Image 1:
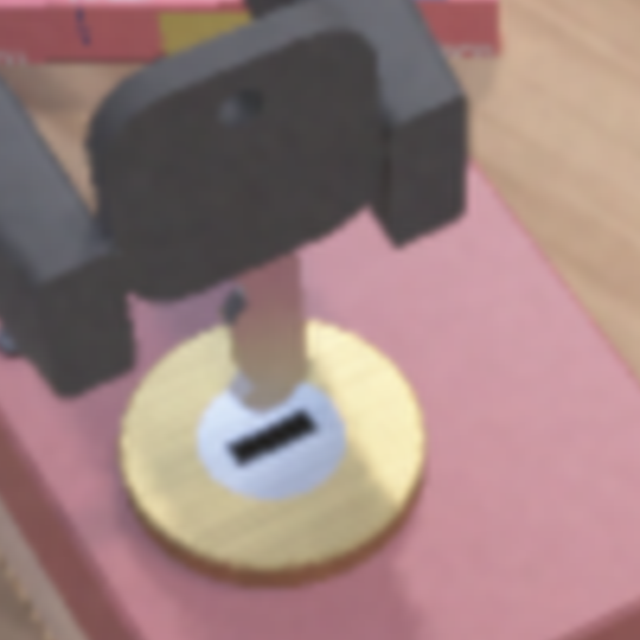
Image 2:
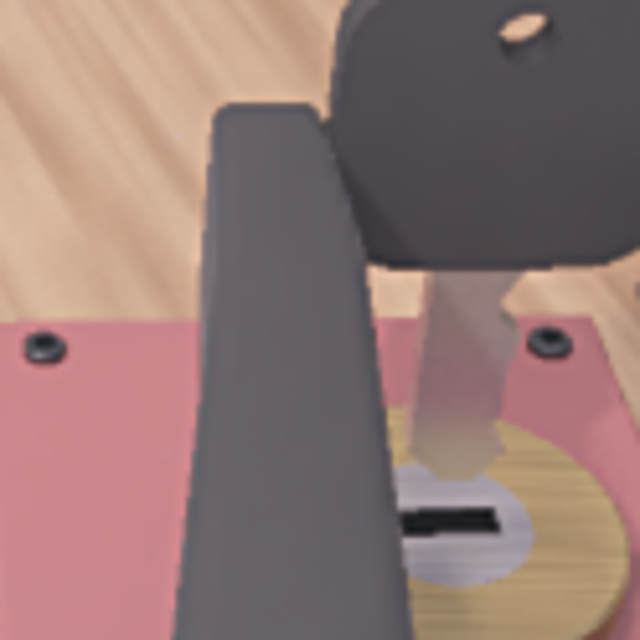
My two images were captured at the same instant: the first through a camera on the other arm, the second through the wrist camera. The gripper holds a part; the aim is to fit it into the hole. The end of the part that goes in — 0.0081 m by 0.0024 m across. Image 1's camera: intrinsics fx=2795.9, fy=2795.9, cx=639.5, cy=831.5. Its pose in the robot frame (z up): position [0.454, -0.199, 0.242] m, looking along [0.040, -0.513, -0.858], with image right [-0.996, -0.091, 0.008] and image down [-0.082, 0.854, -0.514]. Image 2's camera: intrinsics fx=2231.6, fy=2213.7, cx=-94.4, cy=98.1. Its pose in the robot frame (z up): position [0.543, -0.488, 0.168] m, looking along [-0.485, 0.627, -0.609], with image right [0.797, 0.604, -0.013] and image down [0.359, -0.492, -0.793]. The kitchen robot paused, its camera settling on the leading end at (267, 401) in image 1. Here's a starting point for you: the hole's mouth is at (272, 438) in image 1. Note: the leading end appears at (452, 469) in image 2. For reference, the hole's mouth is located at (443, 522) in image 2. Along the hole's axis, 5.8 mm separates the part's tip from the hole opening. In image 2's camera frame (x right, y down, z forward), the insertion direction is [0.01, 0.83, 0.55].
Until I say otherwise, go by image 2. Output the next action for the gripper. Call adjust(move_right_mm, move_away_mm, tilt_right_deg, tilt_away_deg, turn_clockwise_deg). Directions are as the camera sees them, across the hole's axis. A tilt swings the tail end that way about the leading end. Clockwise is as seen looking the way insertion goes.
adjust(0.0, 0.1, 0, 0, 0)
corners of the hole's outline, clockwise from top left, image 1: (223, 445), (305, 407), (321, 430), (239, 469)
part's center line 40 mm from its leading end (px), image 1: (233, 106)
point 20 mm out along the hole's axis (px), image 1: (256, 307)
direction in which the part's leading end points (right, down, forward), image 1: [-0.05, 0.46, 0.88]
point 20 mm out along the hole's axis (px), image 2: (475, 331)
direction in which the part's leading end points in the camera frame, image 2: [0.02, 0.83, 0.55]
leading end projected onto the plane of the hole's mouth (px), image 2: (443, 522)
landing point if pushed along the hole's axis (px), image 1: (272, 437)
